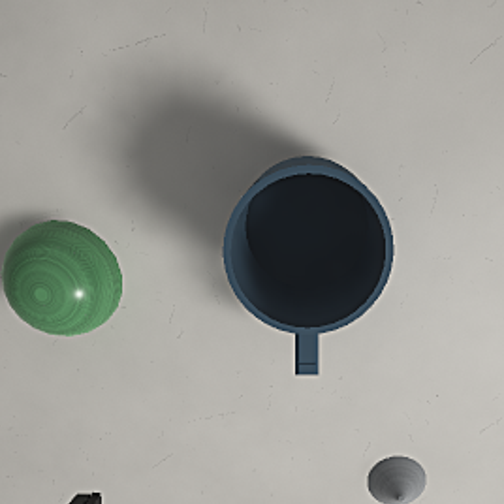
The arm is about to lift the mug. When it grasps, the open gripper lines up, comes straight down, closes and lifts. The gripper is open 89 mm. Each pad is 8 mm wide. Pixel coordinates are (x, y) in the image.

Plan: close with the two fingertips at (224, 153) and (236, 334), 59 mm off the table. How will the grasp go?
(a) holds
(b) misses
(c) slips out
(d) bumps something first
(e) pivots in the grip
c
